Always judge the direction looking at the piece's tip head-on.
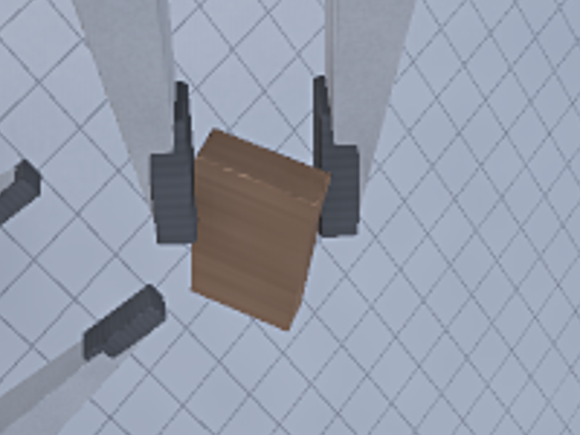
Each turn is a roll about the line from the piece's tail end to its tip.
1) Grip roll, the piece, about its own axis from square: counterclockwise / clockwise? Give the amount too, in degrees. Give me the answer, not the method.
25.9° counterclockwise
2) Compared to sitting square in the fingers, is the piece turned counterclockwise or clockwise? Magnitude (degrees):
25.9° counterclockwise
